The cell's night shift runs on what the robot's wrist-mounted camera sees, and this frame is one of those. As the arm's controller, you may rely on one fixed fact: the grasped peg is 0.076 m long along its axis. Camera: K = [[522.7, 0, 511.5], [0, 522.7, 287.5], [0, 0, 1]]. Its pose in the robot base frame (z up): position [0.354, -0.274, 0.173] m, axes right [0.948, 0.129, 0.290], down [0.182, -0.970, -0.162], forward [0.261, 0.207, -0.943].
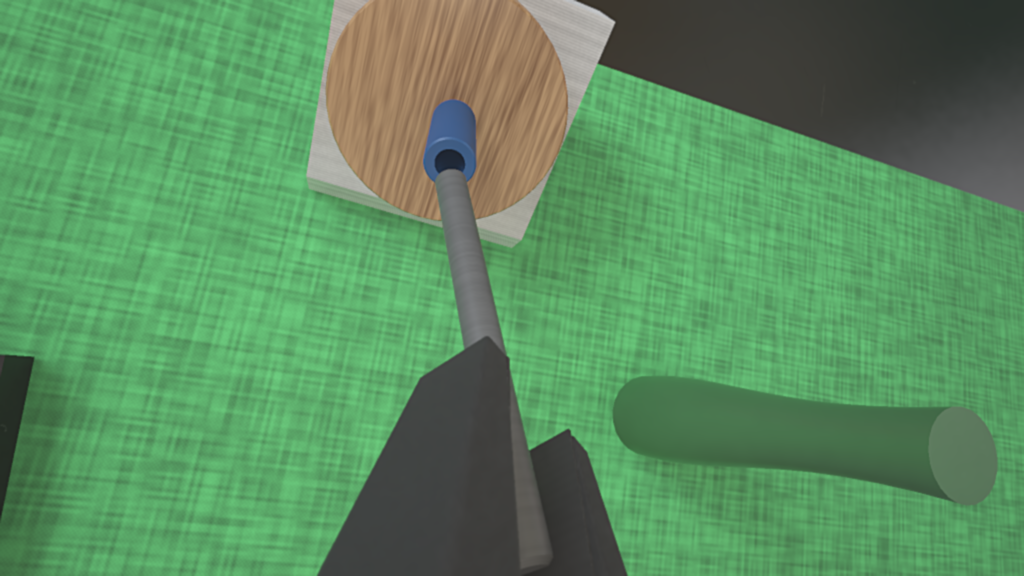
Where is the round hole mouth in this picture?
(449, 163)
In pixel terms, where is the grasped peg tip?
(450, 179)
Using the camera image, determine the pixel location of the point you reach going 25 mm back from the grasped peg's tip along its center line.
(468, 267)
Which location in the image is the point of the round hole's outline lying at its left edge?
(434, 161)
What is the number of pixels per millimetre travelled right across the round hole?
4.5
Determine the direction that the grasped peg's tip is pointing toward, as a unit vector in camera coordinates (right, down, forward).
[-0.20, -0.77, 0.60]
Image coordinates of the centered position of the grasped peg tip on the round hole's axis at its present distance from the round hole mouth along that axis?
(448, 175)
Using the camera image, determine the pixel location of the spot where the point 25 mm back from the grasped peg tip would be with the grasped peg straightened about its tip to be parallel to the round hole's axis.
(445, 236)
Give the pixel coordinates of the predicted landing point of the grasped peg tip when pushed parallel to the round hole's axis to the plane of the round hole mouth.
(451, 167)
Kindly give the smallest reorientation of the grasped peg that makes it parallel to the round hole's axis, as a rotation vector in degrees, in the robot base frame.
[-14, -9, -10]
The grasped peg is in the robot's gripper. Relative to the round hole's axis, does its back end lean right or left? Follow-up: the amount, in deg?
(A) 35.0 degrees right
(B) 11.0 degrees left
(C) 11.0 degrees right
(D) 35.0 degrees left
C
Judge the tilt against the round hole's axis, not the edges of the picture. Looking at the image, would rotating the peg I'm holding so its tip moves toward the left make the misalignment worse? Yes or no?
Yes
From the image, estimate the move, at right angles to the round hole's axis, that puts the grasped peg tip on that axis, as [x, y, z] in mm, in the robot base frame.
[-0.5, 0.5, 0.5]
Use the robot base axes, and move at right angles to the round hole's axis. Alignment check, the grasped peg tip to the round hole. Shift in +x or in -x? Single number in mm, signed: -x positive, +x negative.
0.5
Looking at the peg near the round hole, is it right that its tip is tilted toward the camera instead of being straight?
Yes
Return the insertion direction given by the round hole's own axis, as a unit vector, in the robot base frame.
[0.05, 0.71, -0.70]
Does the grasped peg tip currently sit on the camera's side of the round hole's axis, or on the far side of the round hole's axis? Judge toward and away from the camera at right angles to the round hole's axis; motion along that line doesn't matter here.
far side
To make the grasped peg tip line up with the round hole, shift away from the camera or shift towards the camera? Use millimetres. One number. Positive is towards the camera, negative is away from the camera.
0.7
